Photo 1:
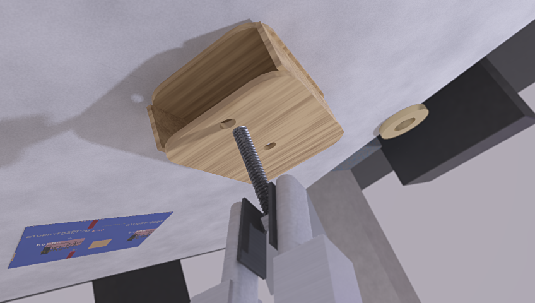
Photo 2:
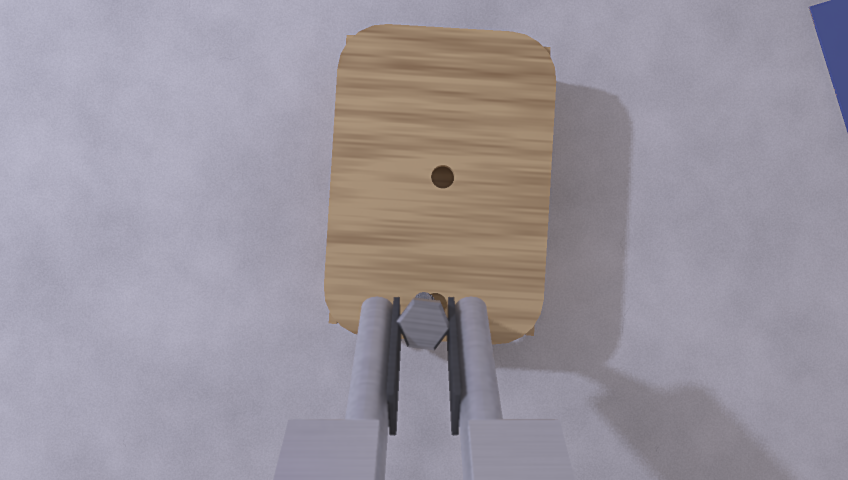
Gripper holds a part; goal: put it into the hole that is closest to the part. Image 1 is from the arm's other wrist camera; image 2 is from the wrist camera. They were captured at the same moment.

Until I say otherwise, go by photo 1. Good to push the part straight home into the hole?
No. Shift the part 4 mm left and 1 mm away from the camera. Then slide it straight in.
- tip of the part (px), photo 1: (239, 129)
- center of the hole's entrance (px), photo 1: (227, 123)
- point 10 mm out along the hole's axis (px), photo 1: (233, 140)
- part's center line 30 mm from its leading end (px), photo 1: (260, 182)
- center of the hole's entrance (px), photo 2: (435, 304)
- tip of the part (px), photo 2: (424, 302)
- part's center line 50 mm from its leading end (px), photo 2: (424, 323)
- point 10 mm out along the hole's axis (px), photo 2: (435, 308)
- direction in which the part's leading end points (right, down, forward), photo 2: [0.00, 0.01, 1.00]
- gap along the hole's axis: 6 mm
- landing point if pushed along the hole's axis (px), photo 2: (424, 300)
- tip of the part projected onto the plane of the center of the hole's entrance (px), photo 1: (235, 120)

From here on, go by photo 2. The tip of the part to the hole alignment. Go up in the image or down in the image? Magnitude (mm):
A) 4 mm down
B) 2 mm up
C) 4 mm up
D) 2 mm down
D

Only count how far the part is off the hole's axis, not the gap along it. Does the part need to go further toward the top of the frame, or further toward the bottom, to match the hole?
Further toward the bottom
